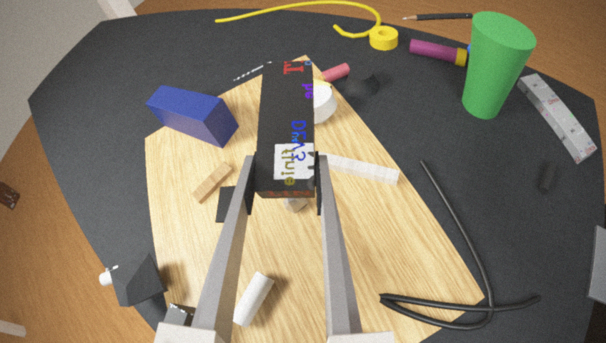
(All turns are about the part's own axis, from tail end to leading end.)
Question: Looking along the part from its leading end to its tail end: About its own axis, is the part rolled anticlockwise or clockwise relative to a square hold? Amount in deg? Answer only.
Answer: clockwise, 5°
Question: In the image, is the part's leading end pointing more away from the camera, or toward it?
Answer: away
